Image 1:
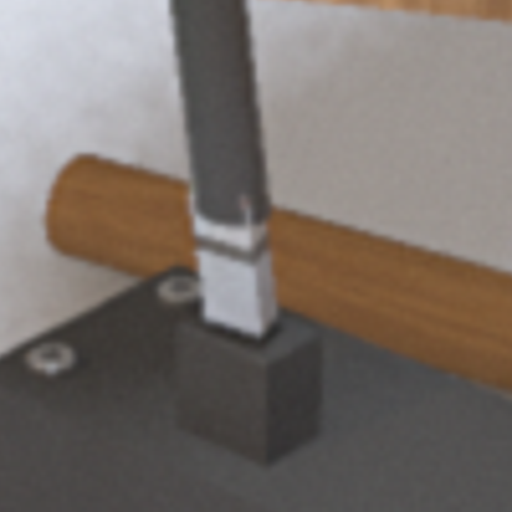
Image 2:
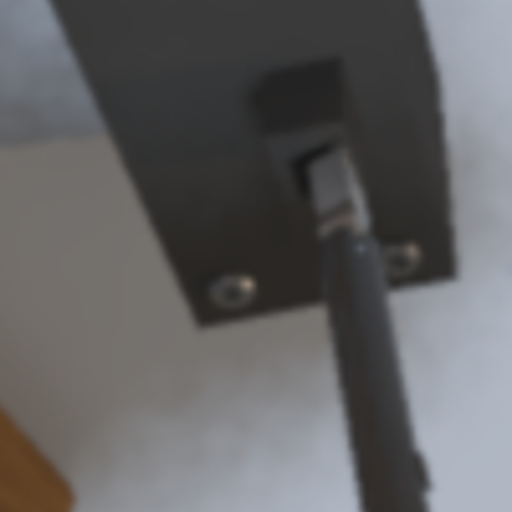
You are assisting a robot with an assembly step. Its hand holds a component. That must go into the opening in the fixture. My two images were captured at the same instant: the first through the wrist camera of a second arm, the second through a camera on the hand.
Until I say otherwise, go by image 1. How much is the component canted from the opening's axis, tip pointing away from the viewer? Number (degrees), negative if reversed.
2
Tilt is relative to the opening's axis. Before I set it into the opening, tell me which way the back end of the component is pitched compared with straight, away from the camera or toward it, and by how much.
Toward the camera by 2°
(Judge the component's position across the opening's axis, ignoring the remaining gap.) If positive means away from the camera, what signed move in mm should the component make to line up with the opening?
+2 mm
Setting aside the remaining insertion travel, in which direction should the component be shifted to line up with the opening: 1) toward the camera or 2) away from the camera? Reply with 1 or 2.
2
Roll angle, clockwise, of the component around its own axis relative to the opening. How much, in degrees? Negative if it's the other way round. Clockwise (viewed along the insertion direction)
-2
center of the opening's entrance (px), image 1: (249, 326)
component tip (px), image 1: (246, 318)
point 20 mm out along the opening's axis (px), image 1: (250, 116)
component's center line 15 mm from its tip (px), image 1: (227, 164)
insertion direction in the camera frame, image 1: [0.00, 0.90, 0.44]
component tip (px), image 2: (333, 174)
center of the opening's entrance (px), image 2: (315, 175)
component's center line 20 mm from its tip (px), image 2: (363, 335)
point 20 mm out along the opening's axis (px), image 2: (316, 329)
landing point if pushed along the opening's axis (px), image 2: (333, 160)
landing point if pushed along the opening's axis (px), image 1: (245, 339)
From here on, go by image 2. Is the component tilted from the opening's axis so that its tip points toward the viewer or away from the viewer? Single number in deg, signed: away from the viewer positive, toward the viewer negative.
-2
